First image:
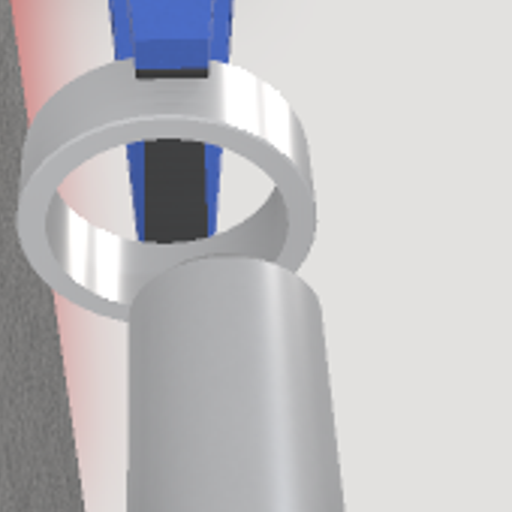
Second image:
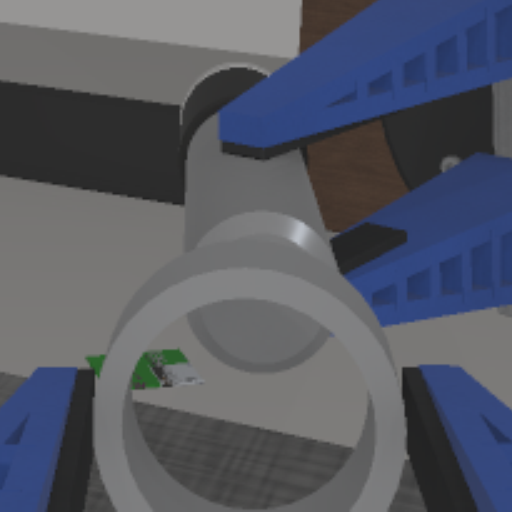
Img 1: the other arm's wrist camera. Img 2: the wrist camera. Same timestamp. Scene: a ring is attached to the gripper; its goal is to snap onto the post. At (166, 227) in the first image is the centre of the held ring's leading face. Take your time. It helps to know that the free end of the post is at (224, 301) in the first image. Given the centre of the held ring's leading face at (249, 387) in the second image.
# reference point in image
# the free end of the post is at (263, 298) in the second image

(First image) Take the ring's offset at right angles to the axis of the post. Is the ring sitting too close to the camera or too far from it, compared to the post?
Too far

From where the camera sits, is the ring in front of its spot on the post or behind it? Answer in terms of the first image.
behind

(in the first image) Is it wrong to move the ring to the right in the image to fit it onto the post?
No

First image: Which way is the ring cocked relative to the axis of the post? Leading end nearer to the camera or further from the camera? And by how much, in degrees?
3° nearer
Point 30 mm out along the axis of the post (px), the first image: (211, 79)
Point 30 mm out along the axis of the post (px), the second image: (279, 416)
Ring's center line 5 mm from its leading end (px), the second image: (248, 408)
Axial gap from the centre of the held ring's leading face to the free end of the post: 10.9 mm
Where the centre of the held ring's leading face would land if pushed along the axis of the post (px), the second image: (245, 346)
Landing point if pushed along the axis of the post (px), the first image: (168, 316)

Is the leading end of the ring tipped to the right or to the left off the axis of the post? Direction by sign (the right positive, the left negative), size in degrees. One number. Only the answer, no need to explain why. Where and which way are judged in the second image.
3

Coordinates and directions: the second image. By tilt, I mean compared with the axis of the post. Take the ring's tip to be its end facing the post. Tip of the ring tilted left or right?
Right
